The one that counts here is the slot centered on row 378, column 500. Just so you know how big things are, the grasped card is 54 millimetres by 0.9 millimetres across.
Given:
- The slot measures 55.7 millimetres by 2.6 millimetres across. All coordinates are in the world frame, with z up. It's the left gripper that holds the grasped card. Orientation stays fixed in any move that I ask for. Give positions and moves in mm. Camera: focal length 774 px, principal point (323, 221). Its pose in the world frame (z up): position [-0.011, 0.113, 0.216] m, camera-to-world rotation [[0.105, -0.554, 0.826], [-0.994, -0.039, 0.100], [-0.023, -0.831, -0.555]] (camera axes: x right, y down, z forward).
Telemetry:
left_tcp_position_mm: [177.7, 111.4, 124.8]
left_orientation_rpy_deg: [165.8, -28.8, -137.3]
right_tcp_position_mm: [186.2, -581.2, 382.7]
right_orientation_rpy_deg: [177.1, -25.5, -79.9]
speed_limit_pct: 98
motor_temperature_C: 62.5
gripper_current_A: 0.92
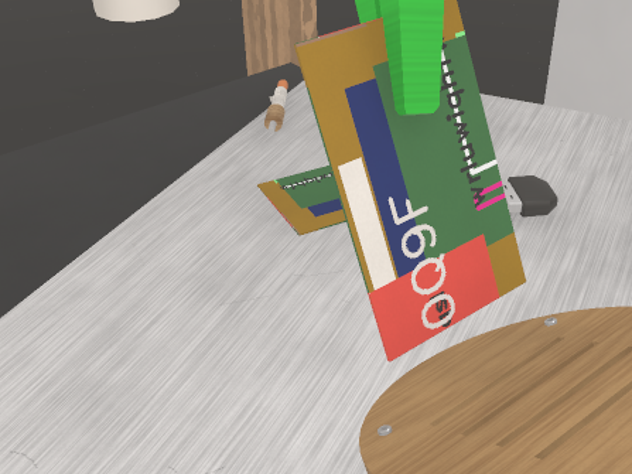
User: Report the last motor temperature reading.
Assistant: 62.5 C

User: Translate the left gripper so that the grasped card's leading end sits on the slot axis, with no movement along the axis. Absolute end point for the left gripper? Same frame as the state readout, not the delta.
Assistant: [181.6, 106.0, 125.3]

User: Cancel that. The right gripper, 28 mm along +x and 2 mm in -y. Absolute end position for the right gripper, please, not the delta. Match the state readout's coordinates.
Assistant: [214.2, -583.2, 382.7]
